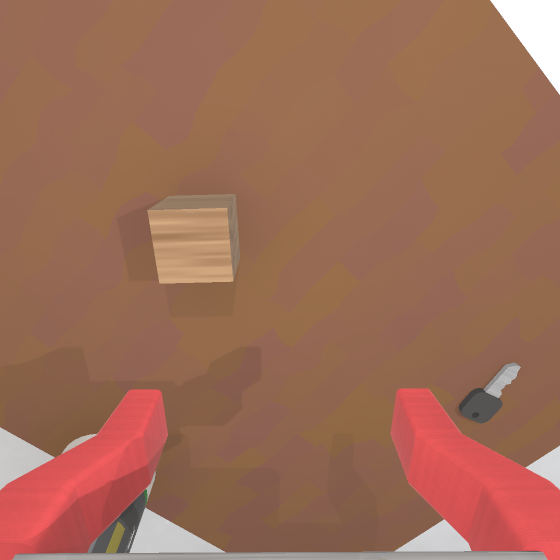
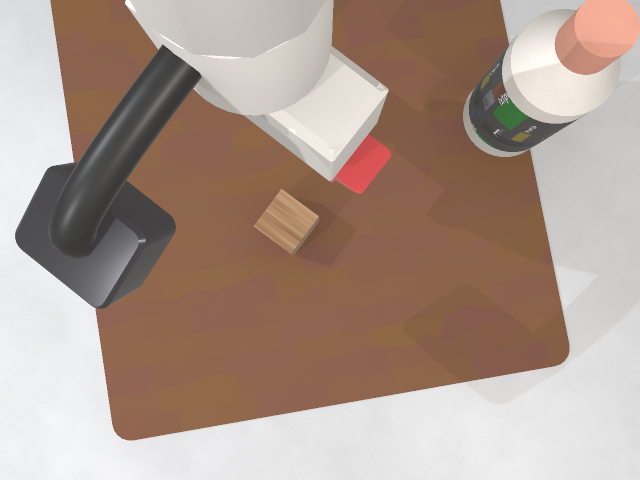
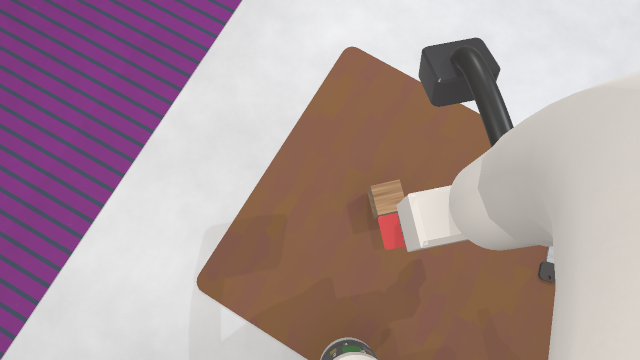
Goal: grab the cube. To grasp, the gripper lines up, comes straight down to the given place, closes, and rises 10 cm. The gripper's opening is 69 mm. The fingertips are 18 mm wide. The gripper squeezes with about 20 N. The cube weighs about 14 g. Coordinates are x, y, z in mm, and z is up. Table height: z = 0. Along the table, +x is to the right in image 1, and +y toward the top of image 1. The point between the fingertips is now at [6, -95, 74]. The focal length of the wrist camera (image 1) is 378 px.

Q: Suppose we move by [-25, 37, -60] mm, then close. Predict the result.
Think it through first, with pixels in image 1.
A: Open fingertips: [134, 238] and [302, 237]
Their height above the table: 14 mm
Way in: clear.
The fingers overlap it by 15 mm from their tips.
Width at the pads: 28 mm
Once gripped, the pads press on it head-on.
Weight: about 14 g
Center of mass: [199, 236], 1 mm horizontally from the middle of where it's gripped
The pads can hold that.
Answer: It's held firmly, and lifts cleanly.

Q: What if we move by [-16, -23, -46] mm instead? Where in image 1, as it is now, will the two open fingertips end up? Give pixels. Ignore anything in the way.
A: [164, 381] and [321, 380]

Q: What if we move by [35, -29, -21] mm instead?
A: [280, 435] and [459, 434]

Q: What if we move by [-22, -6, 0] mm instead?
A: [94, 429] and [318, 428]
